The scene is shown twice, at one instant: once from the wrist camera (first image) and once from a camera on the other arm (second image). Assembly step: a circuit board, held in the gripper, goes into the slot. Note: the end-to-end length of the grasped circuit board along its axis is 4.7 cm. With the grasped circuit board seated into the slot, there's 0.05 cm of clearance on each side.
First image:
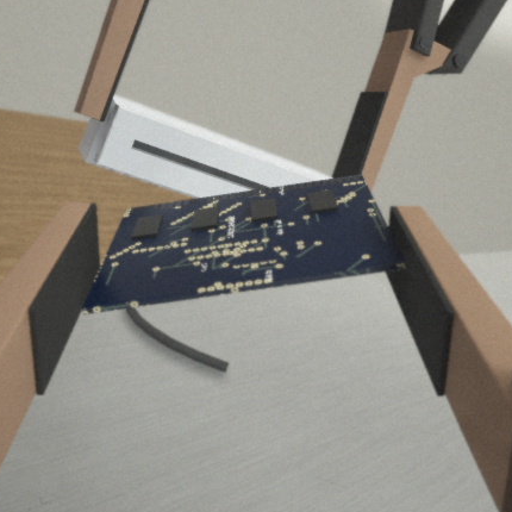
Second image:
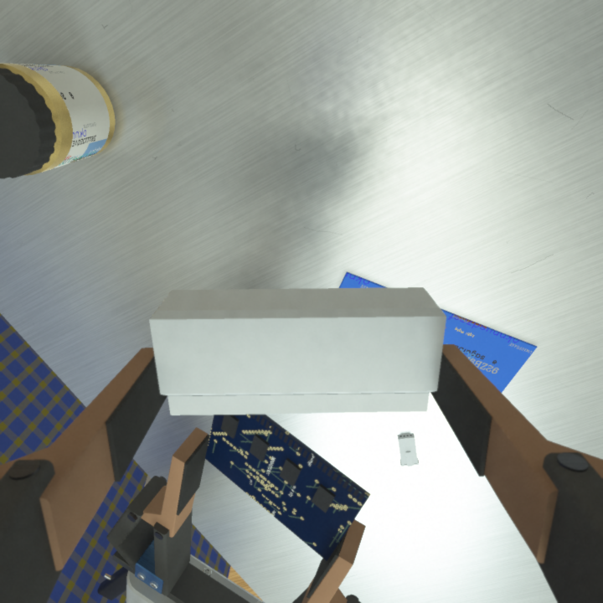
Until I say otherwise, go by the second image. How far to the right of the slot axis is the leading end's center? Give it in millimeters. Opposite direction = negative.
-2.8

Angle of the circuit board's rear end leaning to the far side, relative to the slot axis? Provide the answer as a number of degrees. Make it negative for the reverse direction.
+16

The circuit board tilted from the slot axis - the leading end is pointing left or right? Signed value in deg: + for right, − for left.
+14

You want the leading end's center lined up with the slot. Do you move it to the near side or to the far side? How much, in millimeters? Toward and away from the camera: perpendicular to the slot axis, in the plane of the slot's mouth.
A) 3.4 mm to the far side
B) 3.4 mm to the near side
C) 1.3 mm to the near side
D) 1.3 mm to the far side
C

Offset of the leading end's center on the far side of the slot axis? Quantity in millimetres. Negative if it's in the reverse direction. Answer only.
+1.3

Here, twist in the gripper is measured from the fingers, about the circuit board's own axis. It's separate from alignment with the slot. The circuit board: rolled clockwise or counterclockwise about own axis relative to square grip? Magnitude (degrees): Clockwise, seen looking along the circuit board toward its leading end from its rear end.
10° counterclockwise

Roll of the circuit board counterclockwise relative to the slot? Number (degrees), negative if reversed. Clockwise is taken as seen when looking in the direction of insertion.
+33
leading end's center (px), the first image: (244, 193)
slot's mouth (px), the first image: (236, 180)
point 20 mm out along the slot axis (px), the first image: (261, 196)
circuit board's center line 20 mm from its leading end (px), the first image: (243, 226)
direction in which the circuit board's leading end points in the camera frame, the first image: [-0.02, -0.28, 0.96]
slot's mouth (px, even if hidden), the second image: (299, 398)
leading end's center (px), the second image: (291, 435)
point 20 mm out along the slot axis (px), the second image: (299, 448)
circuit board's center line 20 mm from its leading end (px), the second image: (278, 468)
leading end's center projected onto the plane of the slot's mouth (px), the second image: (290, 396)
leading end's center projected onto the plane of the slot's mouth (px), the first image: (226, 181)
